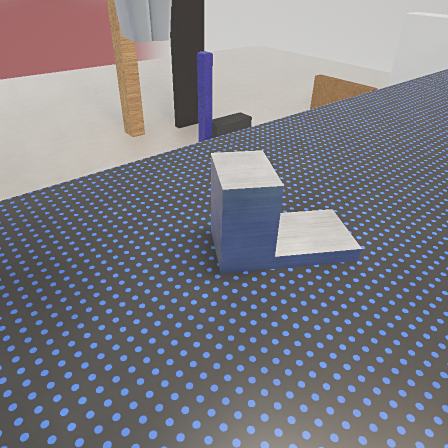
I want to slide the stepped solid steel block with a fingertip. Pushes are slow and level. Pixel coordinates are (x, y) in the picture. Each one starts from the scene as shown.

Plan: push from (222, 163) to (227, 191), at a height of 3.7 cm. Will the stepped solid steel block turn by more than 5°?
Yes

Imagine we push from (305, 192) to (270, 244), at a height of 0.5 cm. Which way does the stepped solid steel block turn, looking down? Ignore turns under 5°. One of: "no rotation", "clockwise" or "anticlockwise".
clockwise

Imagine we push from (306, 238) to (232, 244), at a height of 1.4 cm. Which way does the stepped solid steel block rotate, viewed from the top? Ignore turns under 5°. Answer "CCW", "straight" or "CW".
CW
